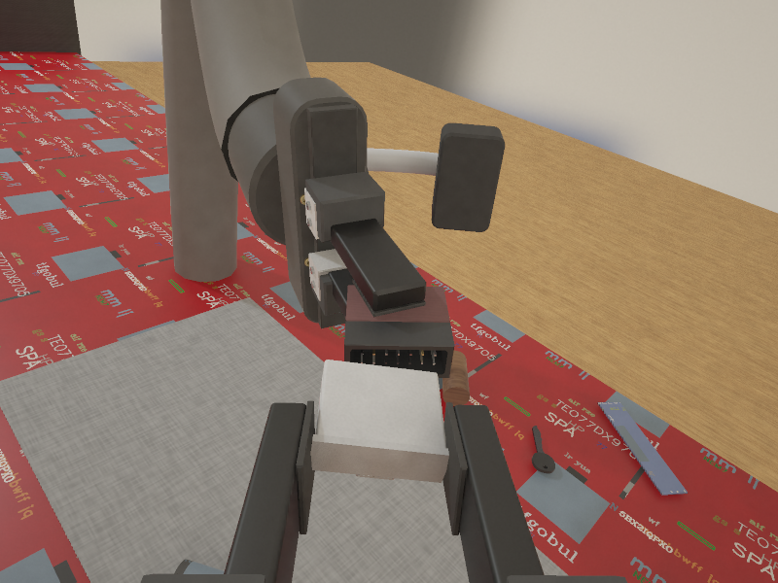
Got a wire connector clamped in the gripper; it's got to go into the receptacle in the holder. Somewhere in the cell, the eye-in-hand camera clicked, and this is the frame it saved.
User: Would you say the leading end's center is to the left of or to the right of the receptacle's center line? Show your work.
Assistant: Leading end at (379, 378), receptacle at (398, 362)
Gap along the axis ≈ 23.9 mm
Pushed straight in, it lands at (378, 325)
Its miss has a component of 18.8 px to the left
Scale that way ≈ 2.99 px/mm
Offset = 18.8 / 2.99 = 6.3 mm
Final answer: Left
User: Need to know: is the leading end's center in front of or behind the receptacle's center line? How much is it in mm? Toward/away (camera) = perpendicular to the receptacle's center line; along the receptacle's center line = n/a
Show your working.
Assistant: Leading end at (379, 378), receptacle at (398, 362)
Gap along the axis ≈ 23.9 mm
Pushed straight in, it lands at (378, 325)
Its miss has a component of 37.2 px toward the viewer
Scale that way ≈ 2.23 px/mm
Offset = 37.2 / 2.23 = 16.7 mm
Final answer: In front, 16.7 mm
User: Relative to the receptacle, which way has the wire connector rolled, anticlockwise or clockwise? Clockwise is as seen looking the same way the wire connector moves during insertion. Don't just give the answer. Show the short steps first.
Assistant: Across its leading end, its midline runs from (322, 372) to (433, 385)
Matched to the receptacle, that would run from (322, 377) to (435, 379)
So it's rolled about 8° clockwise
Final answer: Clockwise
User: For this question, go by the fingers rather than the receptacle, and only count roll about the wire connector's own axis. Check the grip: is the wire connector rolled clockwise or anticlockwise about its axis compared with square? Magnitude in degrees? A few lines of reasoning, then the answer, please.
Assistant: Across its leading end, its midline runs from (322, 372) to (433, 385)
Square in the fingers, that would run from (322, 377) to (435, 379)
So it's rolled about 8° clockwise
Final answer: Clockwise, 8°
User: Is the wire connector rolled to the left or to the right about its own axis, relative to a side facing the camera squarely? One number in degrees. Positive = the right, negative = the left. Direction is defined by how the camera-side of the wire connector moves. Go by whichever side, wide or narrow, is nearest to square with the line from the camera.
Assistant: 10
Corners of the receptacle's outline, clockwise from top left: (350, 349), (448, 350), (444, 374), (350, 373)
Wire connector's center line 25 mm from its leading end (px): (379, 451)
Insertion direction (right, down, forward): [-0.01, -0.61, 0.80]
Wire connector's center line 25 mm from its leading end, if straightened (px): (380, 451)
